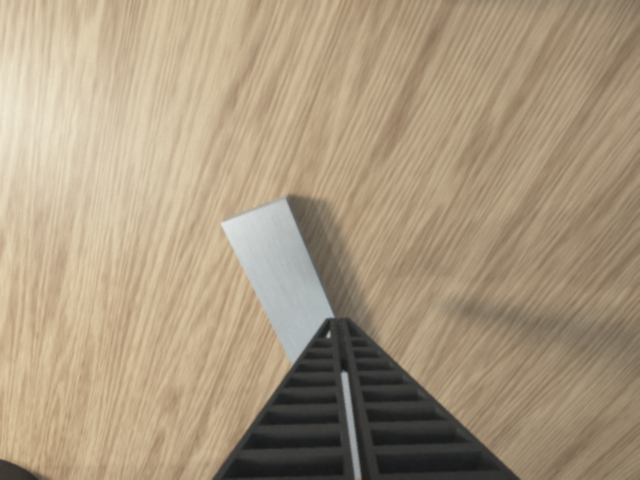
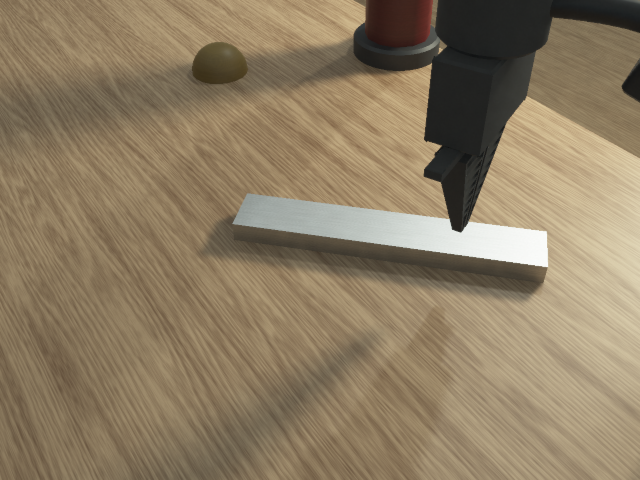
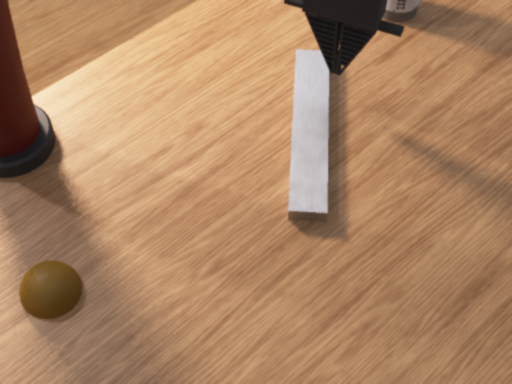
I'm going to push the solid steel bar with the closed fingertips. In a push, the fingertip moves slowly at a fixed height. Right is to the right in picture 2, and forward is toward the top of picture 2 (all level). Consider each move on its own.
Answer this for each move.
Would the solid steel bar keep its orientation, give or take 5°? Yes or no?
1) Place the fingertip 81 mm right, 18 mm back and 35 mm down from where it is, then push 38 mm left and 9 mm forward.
Yes
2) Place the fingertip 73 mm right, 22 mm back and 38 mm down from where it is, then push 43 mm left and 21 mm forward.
Yes
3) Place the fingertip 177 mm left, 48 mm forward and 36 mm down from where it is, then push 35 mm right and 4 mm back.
Yes
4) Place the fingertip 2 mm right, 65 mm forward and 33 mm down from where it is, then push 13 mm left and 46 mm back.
No
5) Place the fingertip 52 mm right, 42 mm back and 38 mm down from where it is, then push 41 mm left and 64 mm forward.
No
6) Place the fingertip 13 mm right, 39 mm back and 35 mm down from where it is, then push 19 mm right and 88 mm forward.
No
